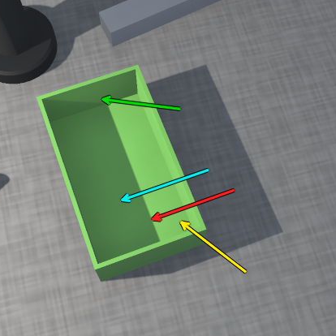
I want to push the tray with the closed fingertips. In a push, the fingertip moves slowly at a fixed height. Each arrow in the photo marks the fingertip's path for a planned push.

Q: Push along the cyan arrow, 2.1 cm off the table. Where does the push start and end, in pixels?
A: From (207, 170) to (122, 199)

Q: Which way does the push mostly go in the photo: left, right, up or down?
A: left

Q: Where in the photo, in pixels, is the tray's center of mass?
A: (120, 173)

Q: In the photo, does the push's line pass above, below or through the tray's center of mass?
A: Below it

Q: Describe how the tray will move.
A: It slides, and turns clockwise by about 30° (seen from above).
